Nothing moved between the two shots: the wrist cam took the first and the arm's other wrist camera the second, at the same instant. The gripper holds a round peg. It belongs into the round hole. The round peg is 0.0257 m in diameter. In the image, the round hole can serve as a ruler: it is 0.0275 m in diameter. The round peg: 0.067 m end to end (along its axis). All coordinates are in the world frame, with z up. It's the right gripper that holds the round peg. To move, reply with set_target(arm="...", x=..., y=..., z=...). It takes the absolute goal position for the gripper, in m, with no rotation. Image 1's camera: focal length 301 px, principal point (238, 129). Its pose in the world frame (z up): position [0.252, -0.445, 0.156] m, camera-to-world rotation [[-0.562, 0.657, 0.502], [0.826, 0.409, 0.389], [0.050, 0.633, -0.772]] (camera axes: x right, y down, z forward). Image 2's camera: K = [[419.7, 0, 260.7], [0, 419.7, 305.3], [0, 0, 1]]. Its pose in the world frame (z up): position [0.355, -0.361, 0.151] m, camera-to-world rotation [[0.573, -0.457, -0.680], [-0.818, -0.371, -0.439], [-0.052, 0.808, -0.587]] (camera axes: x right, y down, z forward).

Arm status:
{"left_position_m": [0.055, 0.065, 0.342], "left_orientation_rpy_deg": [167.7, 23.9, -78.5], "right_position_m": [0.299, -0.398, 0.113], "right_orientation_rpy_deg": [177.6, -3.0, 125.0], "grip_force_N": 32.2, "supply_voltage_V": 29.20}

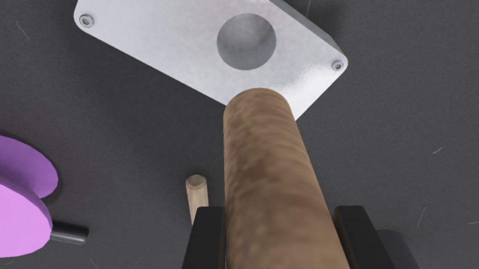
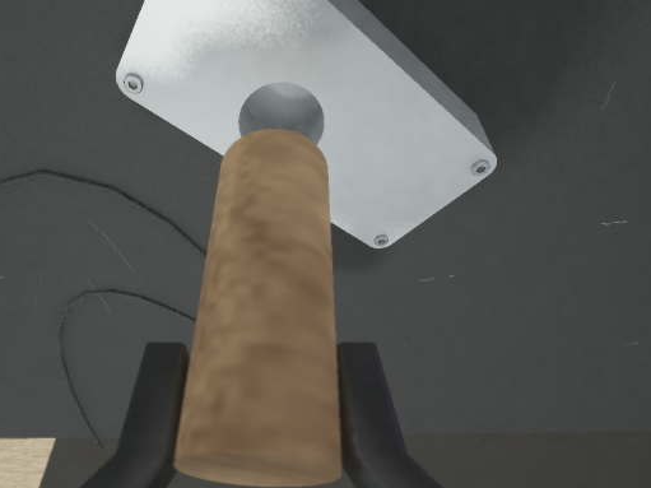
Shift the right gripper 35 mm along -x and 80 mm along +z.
set_target(arm="right", x=0.264, y=-0.398, z=0.193)
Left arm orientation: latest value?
[167.7, 23.9, -78.5]
